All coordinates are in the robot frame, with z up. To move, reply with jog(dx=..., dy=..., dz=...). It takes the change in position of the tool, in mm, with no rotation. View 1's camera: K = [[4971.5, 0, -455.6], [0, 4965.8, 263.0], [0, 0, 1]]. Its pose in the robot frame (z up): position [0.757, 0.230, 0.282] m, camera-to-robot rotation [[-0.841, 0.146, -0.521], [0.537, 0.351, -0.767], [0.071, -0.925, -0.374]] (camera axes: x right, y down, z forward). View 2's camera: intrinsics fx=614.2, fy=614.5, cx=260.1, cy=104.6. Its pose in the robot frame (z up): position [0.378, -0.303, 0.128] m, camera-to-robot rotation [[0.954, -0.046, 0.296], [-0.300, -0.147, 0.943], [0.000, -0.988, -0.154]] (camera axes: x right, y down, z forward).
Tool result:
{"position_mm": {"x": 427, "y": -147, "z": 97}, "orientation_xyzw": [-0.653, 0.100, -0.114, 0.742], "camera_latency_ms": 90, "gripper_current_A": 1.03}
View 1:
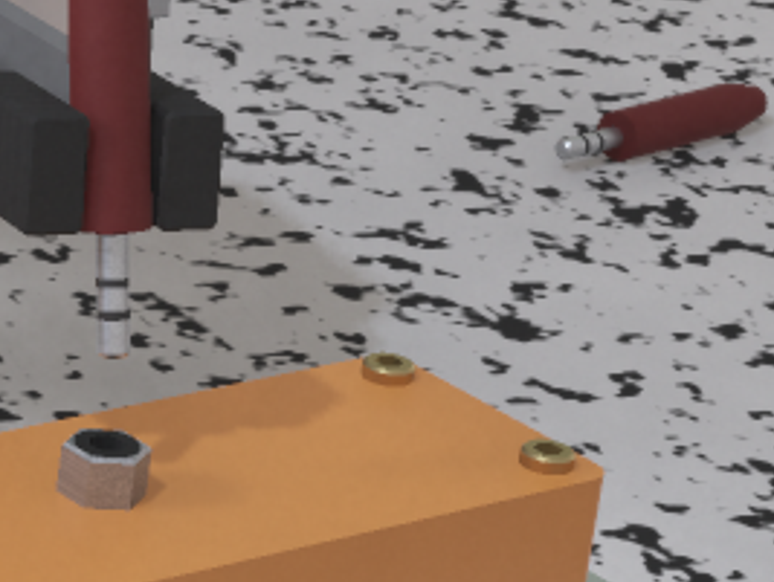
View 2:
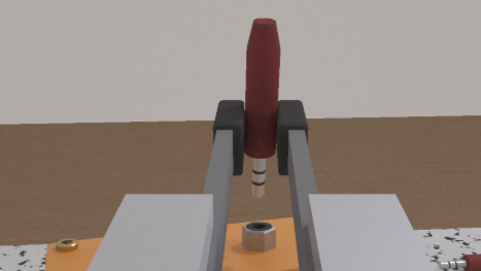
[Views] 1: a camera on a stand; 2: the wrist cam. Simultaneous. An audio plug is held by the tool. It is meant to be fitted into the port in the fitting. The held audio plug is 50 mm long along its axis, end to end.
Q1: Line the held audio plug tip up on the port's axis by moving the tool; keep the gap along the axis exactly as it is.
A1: jog(dx=1, dy=2, dz=0)
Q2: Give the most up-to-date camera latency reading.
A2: 90 ms
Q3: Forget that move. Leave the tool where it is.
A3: jog(dx=0, dy=0, dz=0)
